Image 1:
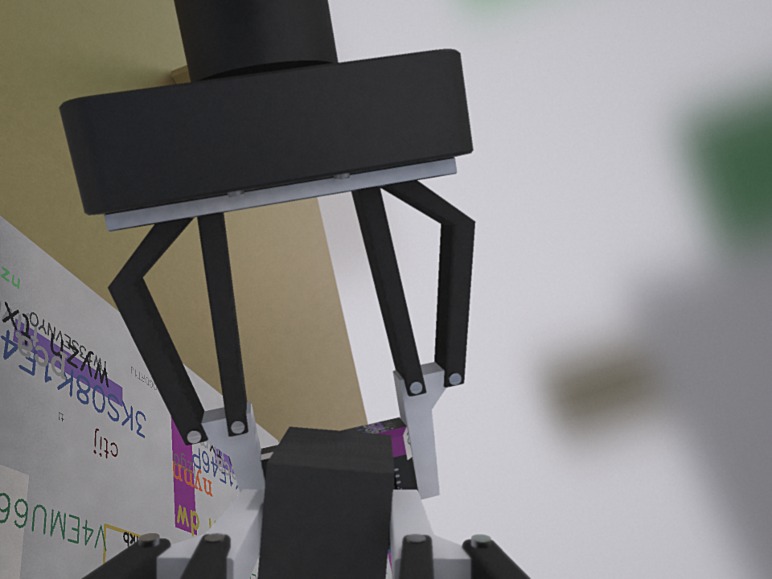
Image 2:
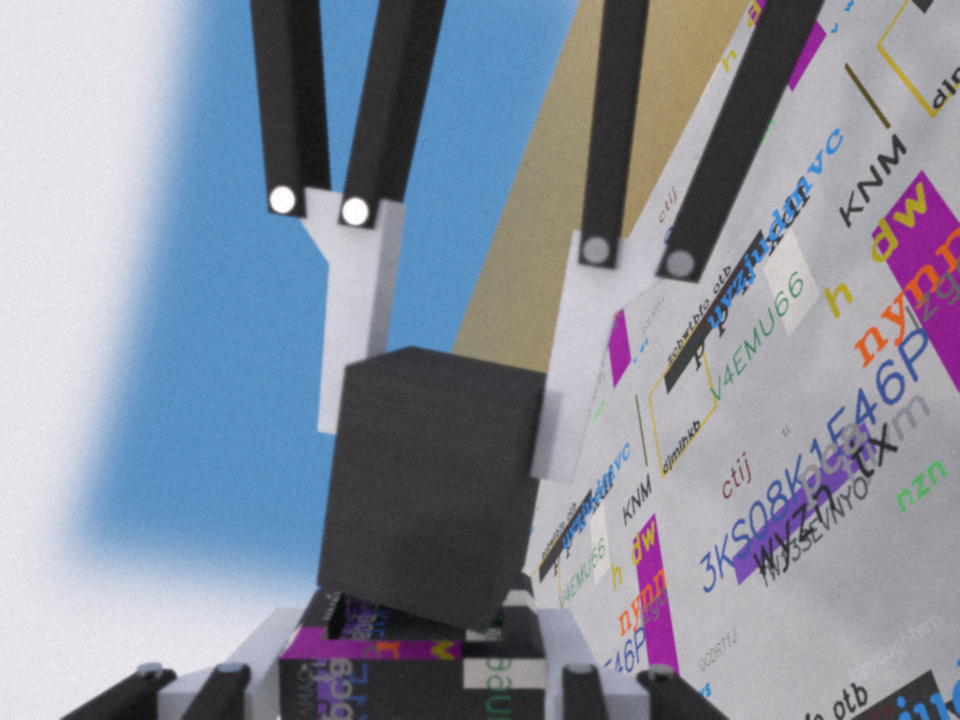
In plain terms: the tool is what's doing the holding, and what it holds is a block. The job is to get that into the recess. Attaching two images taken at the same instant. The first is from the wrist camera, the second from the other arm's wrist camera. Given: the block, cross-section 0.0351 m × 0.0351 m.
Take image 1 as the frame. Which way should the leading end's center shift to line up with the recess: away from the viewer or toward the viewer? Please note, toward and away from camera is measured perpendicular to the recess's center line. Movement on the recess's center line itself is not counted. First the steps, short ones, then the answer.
Image 1: leading end at (336, 481), recess at (347, 504)
Image 2: leading end at (428, 575), recess at (419, 603)
Let g be the gap along the axis, d the offset away from image 1's camera, and s the offset to the right in image 1
s ≈ -1.6 mm
In image 1 it looks -8.5 mm out along the axis: 0.39 g + 0.92 d + 0.01 s = -8.5
In image 2 it looks 5.7 mm out along the axis: 0.93 g + 0.38 d - 0.01 s = 5.7
Solving: g = 11.9 mm, d = -14.3 mm
So: Away
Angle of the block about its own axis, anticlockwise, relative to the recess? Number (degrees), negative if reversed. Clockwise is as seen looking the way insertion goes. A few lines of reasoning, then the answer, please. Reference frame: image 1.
Across its leading end, its midline runs from (285, 476) to (386, 485)
Matched to the recess, that would run from (286, 490) to (386, 471)
So it's rolled about 15° clockwise
So: -15
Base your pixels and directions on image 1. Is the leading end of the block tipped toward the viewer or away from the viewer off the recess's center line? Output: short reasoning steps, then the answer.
Leading end at (336, 481)
30 mm back along its center line: (329, 512)
If it were straight, that would be at (346, 516)
The difference has a component of 9.3 px toward the viewer
At about 3.22 px/mm, that's 9.3 / 3.22 = 2.9 mm
Its back end leans asin(2.9 / 30) = 6° that way, so its leading end points away from the viewer
So: Away
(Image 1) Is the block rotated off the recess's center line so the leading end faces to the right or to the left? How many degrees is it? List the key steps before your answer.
Leading end at (336, 481)
30 mm back along its center line: (329, 512)
If it were straight, that would be at (346, 516)
The difference has a component of 15.0 px to the left
At about 3.4 px/mm, that's 15.0 / 3.4 = 4.4 mm
Its back end leans asin(4.4 / 30) = 8° that way, so its leading end points to the right
So: Right, 8 deg
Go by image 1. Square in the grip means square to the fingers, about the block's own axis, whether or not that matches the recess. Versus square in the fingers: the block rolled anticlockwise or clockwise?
Clockwise
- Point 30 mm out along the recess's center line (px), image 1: (359, 540)
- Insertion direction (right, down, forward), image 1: [-0.17, -0.06, 0.98]
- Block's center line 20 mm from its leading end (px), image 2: (441, 486)
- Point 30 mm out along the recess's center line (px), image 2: (418, 477)
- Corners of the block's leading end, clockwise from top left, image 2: (315, 586), (383, 528), (524, 566), (485, 635)
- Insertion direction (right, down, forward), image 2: [0.00, 1.00, 0.09]
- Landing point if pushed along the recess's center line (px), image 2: (428, 629)
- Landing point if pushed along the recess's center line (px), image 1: (332, 469)
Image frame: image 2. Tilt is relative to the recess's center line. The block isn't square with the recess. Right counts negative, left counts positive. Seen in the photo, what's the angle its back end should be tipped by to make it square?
9°
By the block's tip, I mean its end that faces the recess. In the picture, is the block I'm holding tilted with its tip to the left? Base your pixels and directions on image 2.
Yes
